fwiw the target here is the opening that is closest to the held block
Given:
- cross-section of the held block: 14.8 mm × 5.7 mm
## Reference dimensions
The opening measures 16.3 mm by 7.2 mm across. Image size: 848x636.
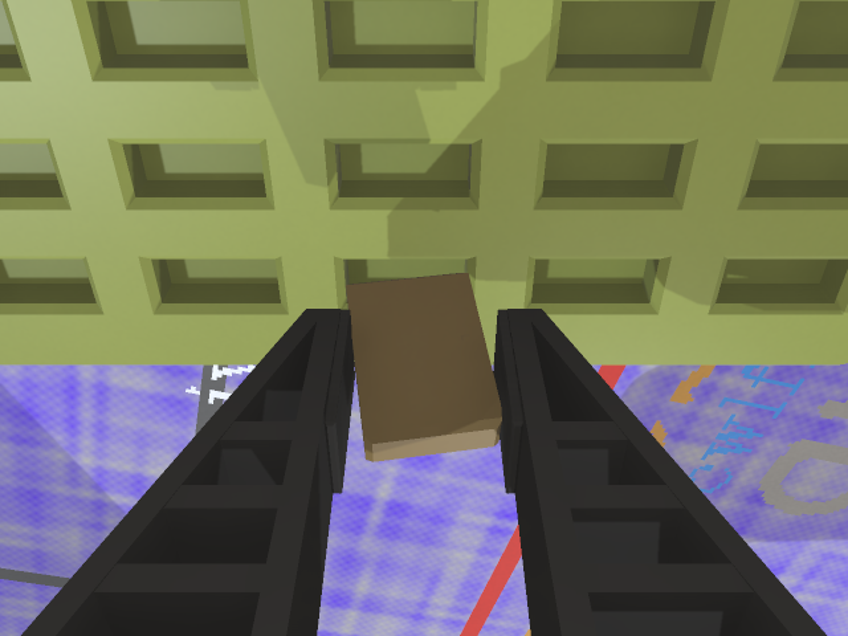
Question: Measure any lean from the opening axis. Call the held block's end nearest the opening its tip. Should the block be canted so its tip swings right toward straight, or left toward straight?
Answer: Right

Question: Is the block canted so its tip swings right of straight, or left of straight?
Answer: Left

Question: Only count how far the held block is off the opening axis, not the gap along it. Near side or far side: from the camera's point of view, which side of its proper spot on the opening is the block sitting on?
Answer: Near side

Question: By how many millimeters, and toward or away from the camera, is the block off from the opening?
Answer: 4.0 mm toward the camera.

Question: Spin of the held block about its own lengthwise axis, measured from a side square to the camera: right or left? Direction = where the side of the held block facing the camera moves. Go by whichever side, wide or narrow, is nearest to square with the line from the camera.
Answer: right

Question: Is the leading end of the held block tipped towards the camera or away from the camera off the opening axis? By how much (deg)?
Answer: 16° towards

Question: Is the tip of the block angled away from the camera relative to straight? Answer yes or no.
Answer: no
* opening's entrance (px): (405,286)
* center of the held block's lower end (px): (406,288)
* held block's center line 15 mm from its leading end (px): (425,392)
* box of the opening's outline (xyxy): [342, 263, 467, 308]
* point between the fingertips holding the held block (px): (423,343)
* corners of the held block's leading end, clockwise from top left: (352,283), (460,272), (458,293), (354,304)
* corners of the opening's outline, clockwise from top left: (342,263), (467,263), (465,308), (345,308)
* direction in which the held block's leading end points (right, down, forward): [-0.15, -0.79, 0.60]
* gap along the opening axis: 6.4 mm
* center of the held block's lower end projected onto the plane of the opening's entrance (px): (407,261)
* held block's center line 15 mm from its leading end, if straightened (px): (404,367)
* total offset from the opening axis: 4.0 mm
